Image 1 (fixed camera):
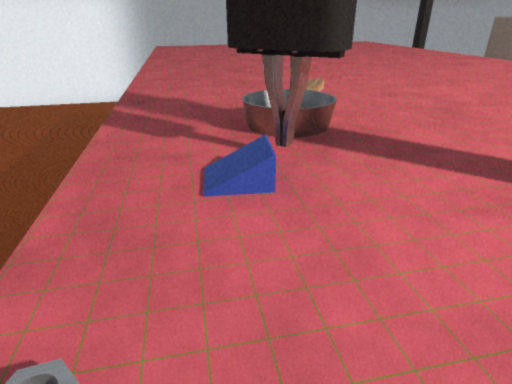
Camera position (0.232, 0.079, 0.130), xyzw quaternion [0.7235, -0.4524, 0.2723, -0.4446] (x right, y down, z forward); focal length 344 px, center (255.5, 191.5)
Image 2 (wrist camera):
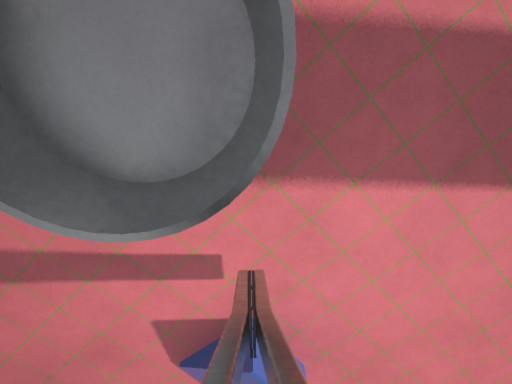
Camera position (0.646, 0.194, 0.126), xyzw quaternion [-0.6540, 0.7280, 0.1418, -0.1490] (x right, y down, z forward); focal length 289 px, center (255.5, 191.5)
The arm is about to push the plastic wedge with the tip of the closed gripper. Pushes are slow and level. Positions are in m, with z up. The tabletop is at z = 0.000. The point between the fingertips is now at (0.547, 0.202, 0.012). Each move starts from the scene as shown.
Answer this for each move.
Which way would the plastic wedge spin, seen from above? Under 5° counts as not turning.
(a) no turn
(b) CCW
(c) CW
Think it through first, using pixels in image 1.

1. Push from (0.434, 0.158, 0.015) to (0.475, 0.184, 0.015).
Center of mass: (246, 168)
Path: (282, 197) to (271, 170)
Looking along the push, its line passes 0.020 m right of the center of mass.
Pushing on the right turns it counterclockwise.
Answer: b

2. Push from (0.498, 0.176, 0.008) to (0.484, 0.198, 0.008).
Center of mass: (246, 168)
Path: (290, 169) to (261, 170)
The line of the push goes through the center of mass.
That leaves almost no lever to turn it.
Answer: a

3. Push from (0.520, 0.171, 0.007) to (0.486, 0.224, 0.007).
Center of mass: (246, 168)
Path: (304, 162) to (237, 166)
Looking along the push, its line passes 0.016 m right of the center of mass.
Pushing on the right turns it counterclockwise.
Answer: b

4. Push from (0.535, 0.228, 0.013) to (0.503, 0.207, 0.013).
Center of mass: (246, 168)
Path: (257, 143) to (261, 156)
Looking along the push, its line passes 0.016 m left of the center of mass.
Pushing on the left turns it clockwise.
Answer: c

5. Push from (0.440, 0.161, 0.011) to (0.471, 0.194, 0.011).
Center of mass: (246, 168)
Path: (281, 197) to (259, 173)
Looking along the push, its line passes 0.006 m right of the center of mass.
Pushing on the right turns it counterclockwise.
Answer: b
